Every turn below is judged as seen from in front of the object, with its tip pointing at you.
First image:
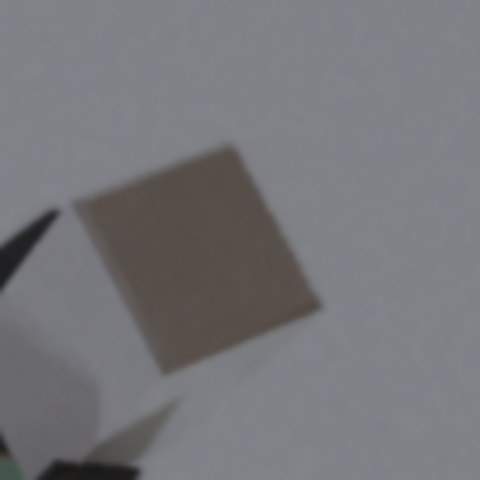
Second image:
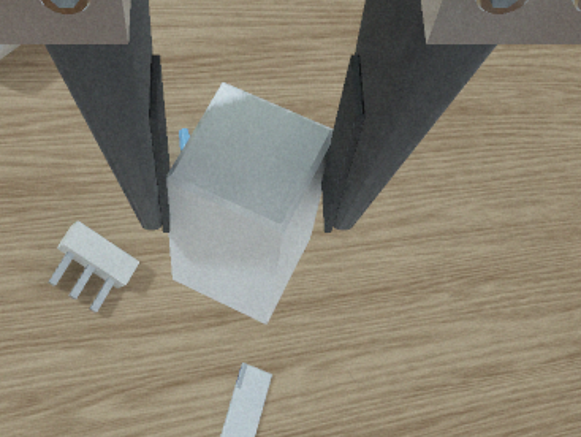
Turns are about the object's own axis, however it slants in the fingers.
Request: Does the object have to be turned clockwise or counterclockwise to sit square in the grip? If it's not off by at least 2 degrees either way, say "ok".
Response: clockwise
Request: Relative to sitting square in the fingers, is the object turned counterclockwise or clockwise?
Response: counterclockwise
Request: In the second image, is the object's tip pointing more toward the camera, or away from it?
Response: away
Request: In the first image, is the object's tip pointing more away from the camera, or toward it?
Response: toward
